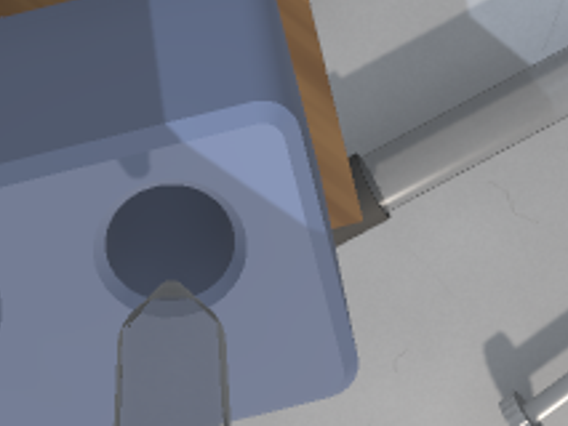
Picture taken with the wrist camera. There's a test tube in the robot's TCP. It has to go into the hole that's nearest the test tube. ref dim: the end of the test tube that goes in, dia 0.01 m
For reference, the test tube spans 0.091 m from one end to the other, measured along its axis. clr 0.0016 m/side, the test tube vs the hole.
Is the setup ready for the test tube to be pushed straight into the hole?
Yes. It's lined up and straight, so slide it straight in.
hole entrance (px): (170, 249)
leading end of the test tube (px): (171, 291)
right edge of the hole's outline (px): (235, 246)
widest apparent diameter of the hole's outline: 131 px
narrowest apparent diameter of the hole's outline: 116 px
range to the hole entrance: 17.7 cm
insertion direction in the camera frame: [-0.06, -0.25, 0.97]
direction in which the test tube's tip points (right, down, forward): [-0.06, -0.25, 0.97]
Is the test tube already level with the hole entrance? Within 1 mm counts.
no
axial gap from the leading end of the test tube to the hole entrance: 6.2 mm
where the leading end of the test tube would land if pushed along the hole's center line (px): (170, 258)
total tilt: 0°
